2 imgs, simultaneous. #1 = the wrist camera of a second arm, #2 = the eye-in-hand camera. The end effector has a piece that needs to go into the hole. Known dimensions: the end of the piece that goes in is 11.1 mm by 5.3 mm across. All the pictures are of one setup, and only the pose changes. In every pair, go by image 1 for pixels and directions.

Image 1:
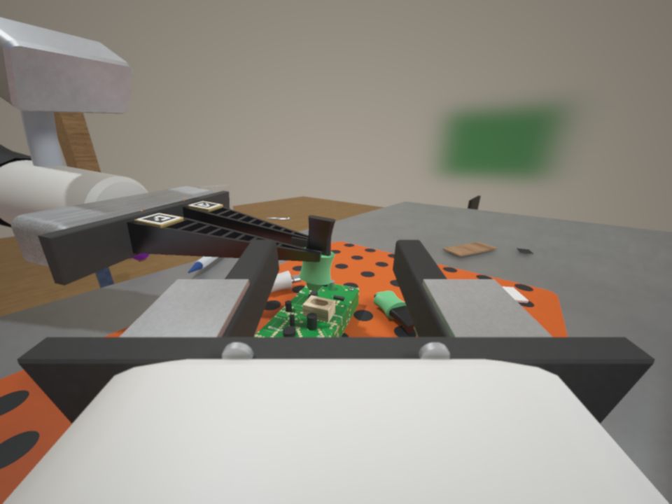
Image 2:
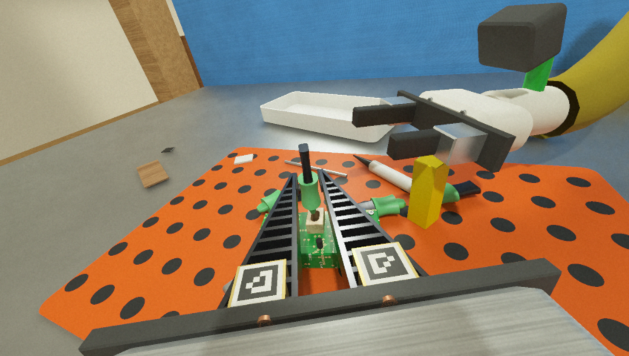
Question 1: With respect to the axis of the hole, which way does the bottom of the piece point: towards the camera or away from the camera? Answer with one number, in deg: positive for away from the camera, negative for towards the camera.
3
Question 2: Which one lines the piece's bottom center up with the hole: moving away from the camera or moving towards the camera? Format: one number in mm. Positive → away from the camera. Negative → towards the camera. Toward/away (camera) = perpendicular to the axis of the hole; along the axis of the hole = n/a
-2.1
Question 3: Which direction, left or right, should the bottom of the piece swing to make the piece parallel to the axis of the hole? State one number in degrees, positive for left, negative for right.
-7
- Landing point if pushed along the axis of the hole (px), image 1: [313, 300]

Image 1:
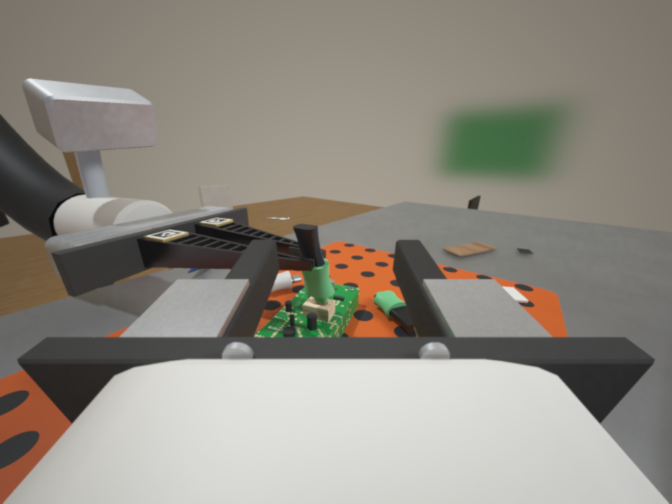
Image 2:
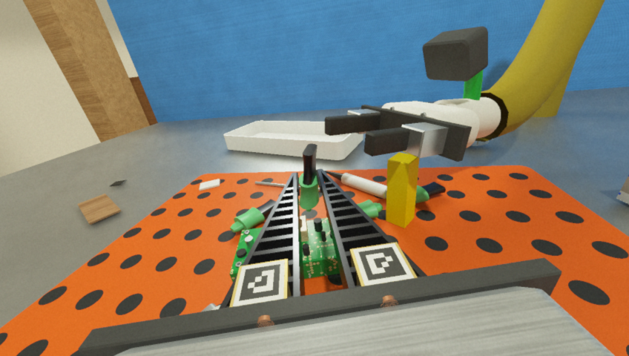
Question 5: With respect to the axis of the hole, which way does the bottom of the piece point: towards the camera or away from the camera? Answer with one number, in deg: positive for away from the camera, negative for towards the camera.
3
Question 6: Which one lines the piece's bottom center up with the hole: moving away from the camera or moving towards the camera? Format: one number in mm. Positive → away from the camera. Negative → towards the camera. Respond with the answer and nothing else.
11.7
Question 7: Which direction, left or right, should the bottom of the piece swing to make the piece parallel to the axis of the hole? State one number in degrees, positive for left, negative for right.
10
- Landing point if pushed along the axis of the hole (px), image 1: [321, 312]

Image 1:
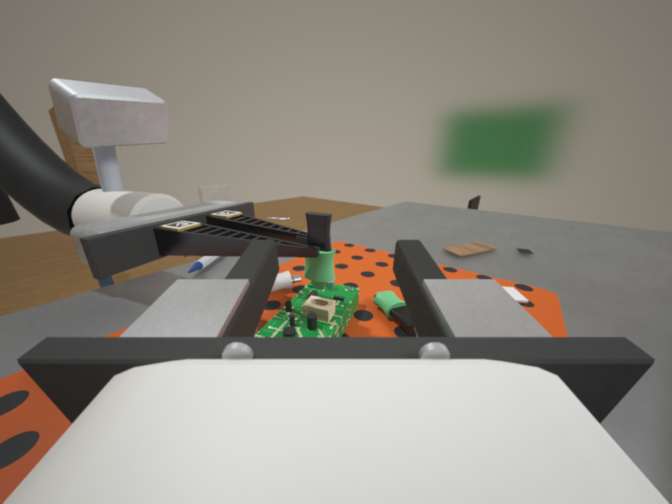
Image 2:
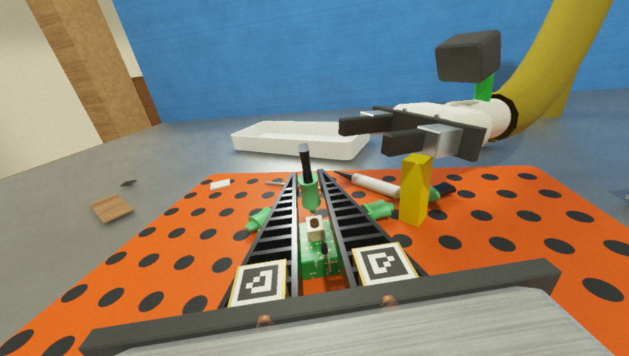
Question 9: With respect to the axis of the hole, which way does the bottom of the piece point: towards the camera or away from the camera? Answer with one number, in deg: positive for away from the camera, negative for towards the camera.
0
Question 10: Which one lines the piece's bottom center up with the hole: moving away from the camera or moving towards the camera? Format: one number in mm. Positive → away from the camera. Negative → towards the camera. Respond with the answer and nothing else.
0.0
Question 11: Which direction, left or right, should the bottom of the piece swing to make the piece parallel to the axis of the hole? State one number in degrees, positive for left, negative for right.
0
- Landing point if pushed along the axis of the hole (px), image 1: [319, 302]

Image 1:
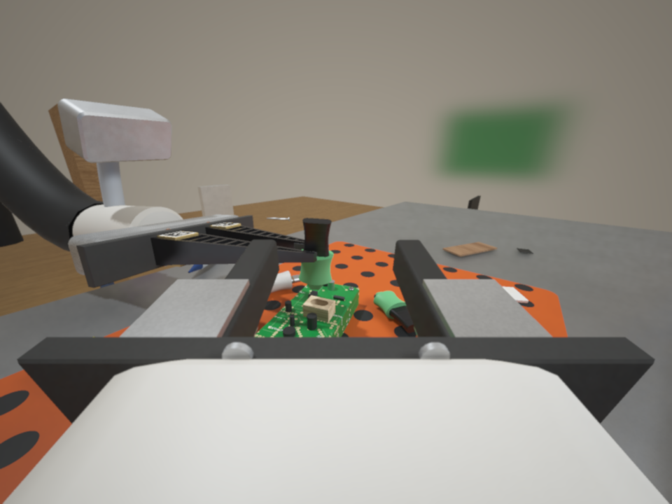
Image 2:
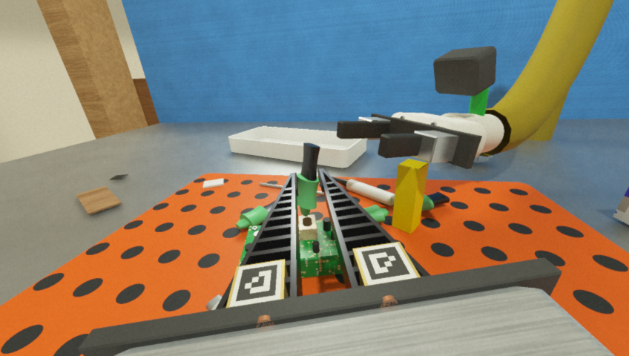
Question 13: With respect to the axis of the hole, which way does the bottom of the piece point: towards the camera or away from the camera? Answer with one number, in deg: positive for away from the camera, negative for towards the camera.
12
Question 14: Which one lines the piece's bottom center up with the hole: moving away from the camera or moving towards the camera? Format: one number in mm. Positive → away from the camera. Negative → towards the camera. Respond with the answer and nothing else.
-3.2
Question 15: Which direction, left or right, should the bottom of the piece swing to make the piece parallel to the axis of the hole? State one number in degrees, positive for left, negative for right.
-2
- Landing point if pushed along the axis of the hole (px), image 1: [315, 299]
